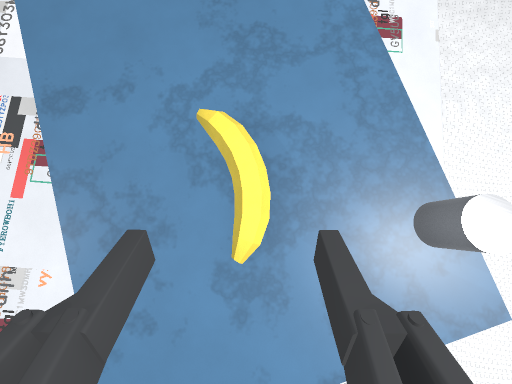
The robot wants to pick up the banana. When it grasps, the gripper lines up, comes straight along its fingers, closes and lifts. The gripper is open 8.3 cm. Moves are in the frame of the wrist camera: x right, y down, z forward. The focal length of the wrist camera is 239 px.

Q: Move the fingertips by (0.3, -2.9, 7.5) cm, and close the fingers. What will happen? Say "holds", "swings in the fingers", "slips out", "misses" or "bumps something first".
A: holds

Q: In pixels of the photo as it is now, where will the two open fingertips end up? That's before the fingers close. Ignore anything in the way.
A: (195, 190) and (296, 190)

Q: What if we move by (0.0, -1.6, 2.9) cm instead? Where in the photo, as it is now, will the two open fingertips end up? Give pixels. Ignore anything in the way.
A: (171, 210) and (304, 210)

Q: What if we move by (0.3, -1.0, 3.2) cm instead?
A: (178, 219) and (308, 219)

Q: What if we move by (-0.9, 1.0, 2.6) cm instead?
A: (155, 252) and (290, 252)

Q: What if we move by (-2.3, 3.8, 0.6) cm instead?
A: (113, 314) and (270, 315)

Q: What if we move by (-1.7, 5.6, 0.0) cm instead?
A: (117, 357) and (282, 358)

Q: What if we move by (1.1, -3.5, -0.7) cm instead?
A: (167, 175) and (342, 175)
